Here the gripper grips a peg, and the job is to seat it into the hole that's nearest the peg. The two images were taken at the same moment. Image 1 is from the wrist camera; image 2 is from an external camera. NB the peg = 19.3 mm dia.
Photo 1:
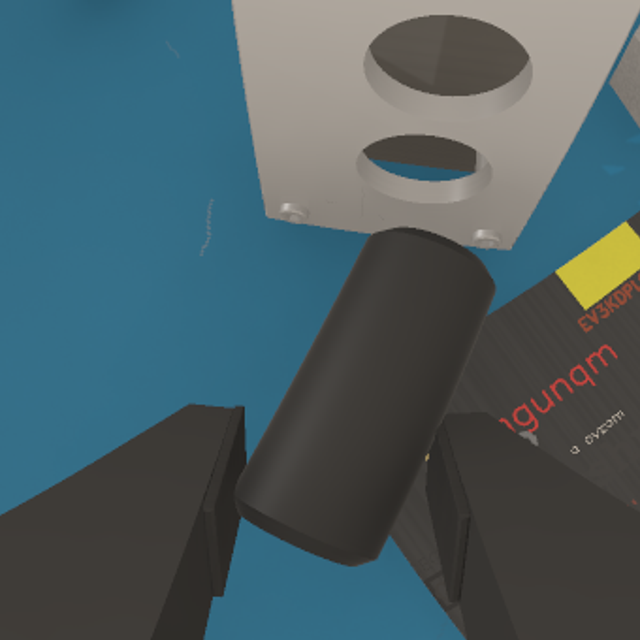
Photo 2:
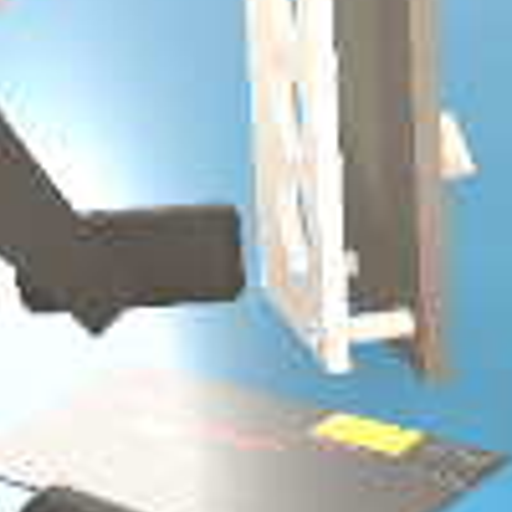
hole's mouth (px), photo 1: (424, 172)
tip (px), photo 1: (435, 256)
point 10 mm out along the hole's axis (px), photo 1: (417, 234)
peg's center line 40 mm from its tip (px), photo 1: (307, 519)
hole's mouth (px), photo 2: (292, 220)
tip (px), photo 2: (241, 251)
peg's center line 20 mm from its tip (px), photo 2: (137, 258)
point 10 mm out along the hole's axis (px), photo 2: (243, 227)
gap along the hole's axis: 11.4 mm
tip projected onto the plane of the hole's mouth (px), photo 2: (298, 242)
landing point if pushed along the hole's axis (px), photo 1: (441, 186)
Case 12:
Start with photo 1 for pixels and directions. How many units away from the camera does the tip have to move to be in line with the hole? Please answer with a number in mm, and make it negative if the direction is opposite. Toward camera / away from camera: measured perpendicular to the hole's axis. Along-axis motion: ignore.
-3.8
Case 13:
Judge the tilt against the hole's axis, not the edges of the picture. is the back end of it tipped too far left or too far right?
left
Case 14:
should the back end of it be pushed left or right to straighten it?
right
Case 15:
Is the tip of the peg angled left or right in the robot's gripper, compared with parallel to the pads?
right
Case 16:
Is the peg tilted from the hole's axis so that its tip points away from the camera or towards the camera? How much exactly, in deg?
0 degrees
